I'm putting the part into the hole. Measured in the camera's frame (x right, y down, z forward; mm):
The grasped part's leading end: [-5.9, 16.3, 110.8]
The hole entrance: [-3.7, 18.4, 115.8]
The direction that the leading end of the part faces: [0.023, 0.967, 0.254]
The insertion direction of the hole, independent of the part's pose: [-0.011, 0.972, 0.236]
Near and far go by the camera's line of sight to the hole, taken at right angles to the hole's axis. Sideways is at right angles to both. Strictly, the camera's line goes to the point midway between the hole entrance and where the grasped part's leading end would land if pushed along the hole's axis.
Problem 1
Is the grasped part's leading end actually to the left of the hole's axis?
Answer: yes
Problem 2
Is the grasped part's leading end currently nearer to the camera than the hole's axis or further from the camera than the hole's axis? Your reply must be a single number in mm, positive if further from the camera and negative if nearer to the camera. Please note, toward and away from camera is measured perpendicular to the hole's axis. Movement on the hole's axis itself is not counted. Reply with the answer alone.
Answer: -4
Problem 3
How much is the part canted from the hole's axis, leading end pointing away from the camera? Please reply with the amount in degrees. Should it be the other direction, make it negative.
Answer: 1
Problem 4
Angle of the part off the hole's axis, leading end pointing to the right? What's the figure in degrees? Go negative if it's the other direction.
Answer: 2
